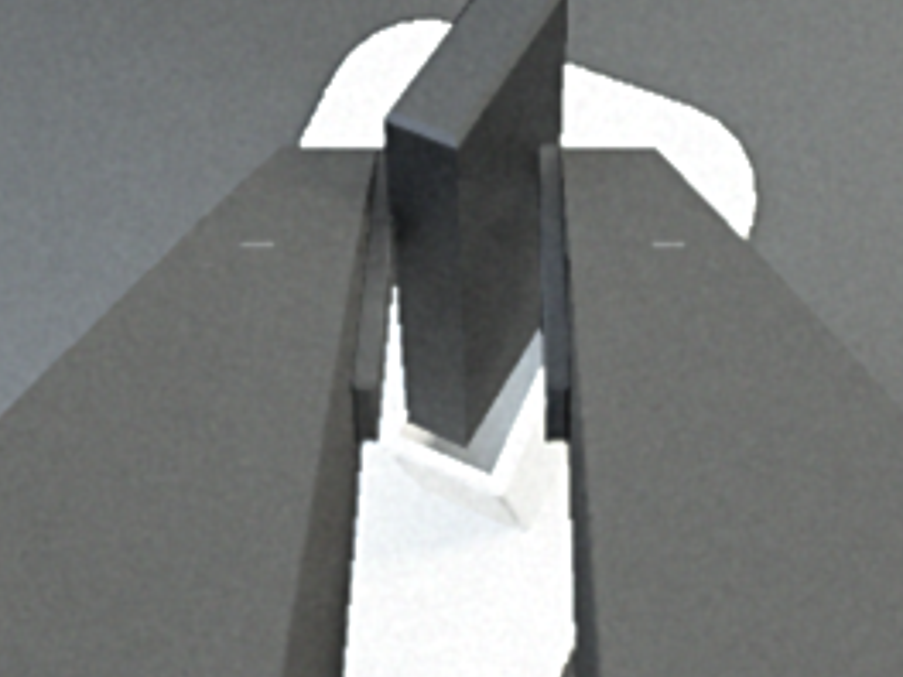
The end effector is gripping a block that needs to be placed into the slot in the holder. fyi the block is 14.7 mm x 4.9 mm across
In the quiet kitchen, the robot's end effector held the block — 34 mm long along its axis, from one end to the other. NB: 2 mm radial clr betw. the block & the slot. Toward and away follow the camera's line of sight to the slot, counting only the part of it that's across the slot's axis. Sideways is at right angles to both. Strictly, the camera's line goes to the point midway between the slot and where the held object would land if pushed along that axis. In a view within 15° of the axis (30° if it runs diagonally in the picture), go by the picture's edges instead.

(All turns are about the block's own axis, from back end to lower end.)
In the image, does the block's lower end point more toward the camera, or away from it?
Away
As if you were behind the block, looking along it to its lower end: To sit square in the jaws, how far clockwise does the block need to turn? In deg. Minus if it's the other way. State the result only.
-27
